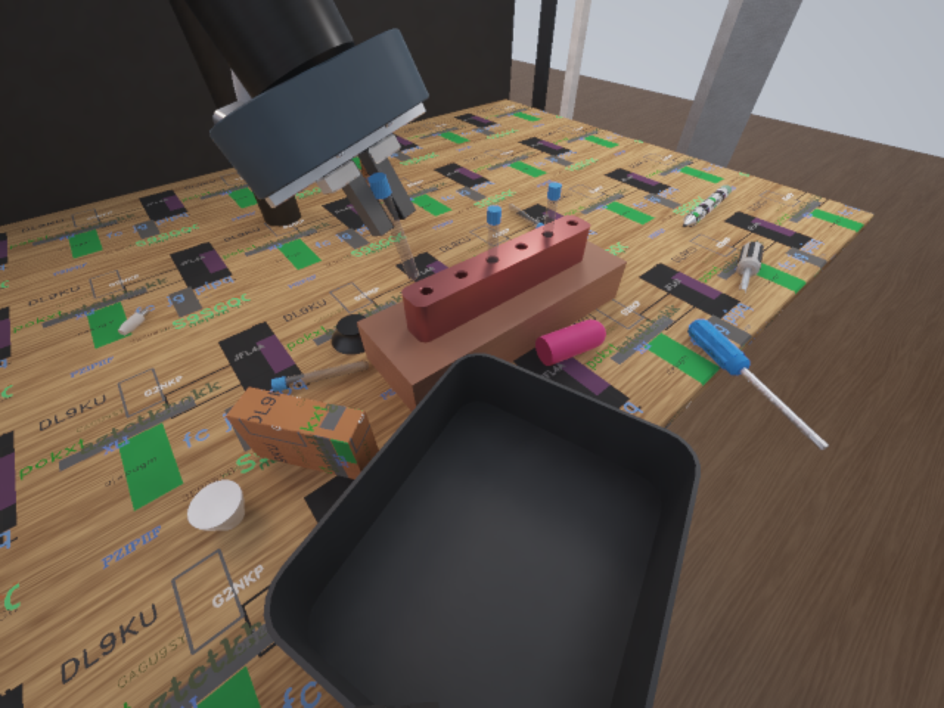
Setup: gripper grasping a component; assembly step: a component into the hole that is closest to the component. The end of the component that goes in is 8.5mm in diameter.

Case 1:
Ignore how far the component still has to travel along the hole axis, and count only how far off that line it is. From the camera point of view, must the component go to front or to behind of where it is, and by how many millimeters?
To front, 3.0 mm
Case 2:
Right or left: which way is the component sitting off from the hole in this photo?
left
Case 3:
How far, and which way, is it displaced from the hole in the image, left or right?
7.8 mm left
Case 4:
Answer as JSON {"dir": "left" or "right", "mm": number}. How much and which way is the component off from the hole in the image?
{"dir": "left", "mm": 7.8}
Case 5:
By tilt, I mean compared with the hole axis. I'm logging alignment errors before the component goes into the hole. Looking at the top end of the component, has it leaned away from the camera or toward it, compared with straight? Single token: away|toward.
toward
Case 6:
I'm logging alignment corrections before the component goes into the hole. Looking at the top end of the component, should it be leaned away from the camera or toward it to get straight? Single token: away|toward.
away
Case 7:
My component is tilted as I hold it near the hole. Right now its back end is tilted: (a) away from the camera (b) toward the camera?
b
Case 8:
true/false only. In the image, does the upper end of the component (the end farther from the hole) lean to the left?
true
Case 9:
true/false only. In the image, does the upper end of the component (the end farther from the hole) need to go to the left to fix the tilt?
false
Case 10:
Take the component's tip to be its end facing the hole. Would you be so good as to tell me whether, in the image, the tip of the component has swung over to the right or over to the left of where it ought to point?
It has swung 10° over to the right.
